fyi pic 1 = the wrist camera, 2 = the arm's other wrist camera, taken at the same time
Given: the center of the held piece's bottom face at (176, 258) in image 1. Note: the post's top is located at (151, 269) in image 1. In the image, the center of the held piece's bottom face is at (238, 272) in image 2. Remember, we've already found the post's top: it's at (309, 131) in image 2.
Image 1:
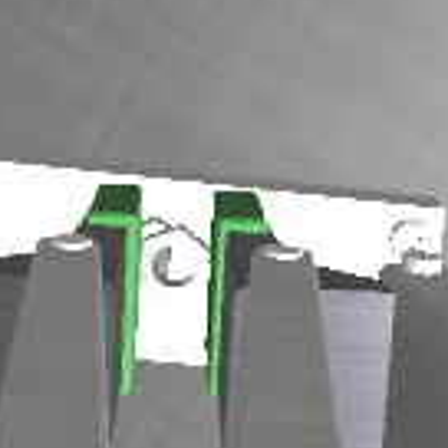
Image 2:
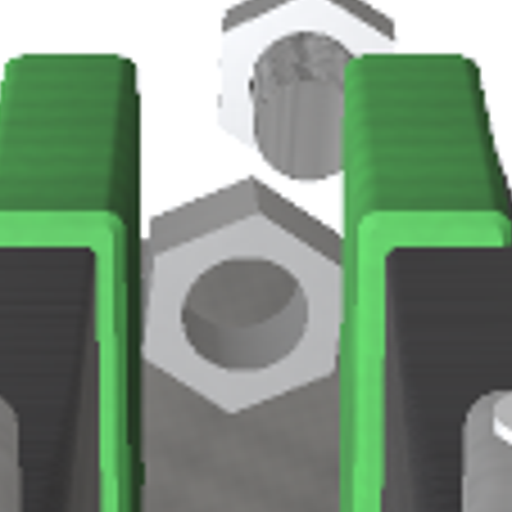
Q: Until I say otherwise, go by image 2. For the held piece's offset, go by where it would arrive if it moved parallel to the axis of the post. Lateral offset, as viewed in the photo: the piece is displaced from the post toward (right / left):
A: Left

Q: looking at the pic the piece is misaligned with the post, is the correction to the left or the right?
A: to the right

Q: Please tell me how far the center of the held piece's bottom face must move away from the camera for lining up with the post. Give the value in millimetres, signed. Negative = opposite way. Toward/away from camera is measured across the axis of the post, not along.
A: -4.5

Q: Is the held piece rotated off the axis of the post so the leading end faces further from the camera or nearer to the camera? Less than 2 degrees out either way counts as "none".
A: nearer

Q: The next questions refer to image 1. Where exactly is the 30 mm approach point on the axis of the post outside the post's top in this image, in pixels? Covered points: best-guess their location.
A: (144, 334)

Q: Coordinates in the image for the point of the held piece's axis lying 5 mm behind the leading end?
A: (173, 265)

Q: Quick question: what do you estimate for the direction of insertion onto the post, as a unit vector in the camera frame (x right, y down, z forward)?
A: [-0.05, -0.23, 0.97]

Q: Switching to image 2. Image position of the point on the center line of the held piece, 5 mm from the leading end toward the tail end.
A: (245, 313)

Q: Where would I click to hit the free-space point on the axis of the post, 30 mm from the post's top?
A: (321, 336)

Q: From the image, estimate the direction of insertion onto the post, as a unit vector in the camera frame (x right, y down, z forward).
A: [0.00, -0.33, 0.95]

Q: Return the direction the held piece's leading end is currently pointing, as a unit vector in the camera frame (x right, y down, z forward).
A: [-0.07, -0.39, 0.92]

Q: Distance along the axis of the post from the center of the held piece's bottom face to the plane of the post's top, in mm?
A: 9.4 mm

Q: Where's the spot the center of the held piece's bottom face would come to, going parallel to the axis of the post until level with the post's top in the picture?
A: (238, 211)

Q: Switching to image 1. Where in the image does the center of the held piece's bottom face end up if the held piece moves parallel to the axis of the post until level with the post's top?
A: (176, 242)
